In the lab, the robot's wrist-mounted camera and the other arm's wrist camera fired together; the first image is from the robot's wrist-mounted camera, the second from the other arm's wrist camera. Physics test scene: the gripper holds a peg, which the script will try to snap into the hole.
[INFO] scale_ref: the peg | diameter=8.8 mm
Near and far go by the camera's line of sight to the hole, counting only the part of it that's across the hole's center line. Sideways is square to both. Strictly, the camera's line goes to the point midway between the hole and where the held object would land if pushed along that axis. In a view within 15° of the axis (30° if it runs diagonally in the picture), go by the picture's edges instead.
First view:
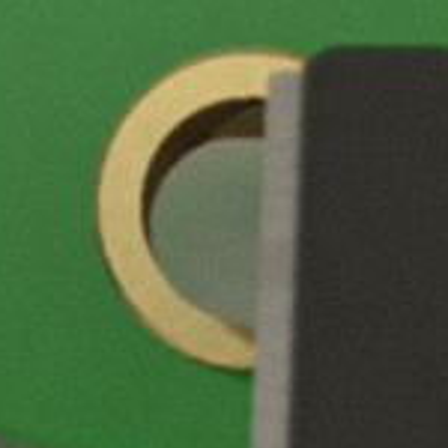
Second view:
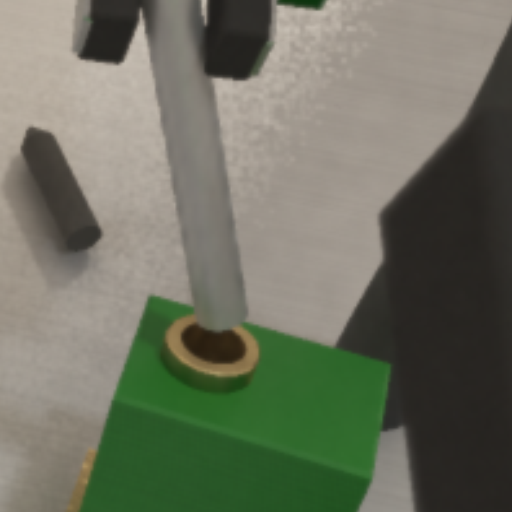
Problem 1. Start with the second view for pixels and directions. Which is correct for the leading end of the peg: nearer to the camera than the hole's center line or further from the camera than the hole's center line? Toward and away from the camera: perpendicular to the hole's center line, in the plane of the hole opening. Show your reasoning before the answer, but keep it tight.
Tip at (221, 314), hole at (213, 342)
Gap along the axis ≈ 5.7 mm
Pushed straight in, it lands at (213, 339)
Its miss has a component of 2.8 px further from the camera
Scale that way ≈ 3.5 px/mm
Offset = 2.8 / 3.5 = 0.8 mm
Answer: further
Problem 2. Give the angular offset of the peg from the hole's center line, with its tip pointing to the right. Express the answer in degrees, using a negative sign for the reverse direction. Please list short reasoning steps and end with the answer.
Tip at (221, 314)
50 mm back along its center line: (180, 62)
If it were straight, that would be at (308, 60)
The difference has a component of 120.3 px to the left
At about 6.72 px/mm, that's 120.3 / 6.72 = 17.9 mm
Its tail end leans asin(17.9 / 50) = 21° that way, so its tip points to the right
Answer: 21
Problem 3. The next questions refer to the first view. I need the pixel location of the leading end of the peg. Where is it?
(238, 229)
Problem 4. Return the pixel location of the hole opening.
(251, 208)
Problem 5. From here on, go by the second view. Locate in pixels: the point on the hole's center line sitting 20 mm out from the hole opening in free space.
(245, 251)
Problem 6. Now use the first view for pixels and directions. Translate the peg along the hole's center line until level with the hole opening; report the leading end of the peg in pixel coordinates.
(251, 225)
